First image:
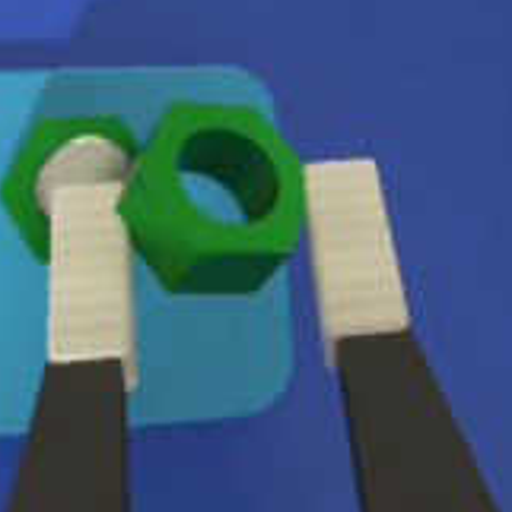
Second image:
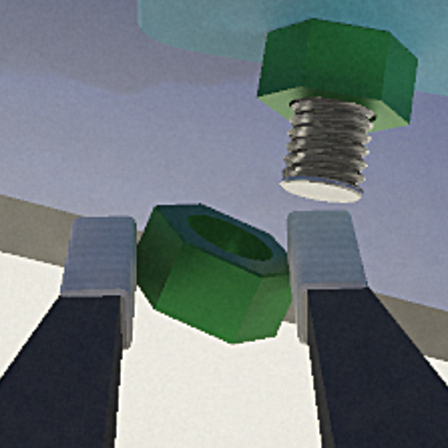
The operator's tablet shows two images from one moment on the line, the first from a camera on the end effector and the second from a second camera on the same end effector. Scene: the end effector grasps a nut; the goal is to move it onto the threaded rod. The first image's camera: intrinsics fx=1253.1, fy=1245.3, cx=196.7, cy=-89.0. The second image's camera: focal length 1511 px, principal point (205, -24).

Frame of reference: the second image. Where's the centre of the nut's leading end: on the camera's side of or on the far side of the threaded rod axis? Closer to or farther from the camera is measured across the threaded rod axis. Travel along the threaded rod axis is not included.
Camera's side
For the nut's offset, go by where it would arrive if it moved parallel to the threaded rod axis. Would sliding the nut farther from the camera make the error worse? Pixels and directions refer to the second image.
No
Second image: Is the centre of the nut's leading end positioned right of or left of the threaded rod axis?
Left
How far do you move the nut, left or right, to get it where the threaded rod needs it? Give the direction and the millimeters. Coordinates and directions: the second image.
9.4 mm right
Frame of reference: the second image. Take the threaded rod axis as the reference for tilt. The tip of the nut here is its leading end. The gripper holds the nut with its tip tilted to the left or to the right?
The tip is tilted to the right.
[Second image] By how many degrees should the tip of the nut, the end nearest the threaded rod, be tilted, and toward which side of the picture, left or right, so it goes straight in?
14.4° to the left
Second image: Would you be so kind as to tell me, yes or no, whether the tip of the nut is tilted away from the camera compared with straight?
No
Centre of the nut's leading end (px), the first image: (196, 218)
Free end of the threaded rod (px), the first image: (90, 183)
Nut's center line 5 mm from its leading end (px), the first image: (215, 193)
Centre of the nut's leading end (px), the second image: (230, 237)
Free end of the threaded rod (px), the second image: (320, 192)
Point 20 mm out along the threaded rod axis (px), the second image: (294, 365)
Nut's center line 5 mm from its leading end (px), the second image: (212, 276)
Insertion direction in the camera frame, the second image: [0.17, -0.93, 0.33]
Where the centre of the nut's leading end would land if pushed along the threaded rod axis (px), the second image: (241, 170)
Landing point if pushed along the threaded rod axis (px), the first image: (183, 220)
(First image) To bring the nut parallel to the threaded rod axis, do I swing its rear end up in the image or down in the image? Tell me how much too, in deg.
Down, 27.6°
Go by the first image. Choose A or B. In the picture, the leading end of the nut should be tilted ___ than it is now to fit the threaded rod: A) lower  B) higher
B
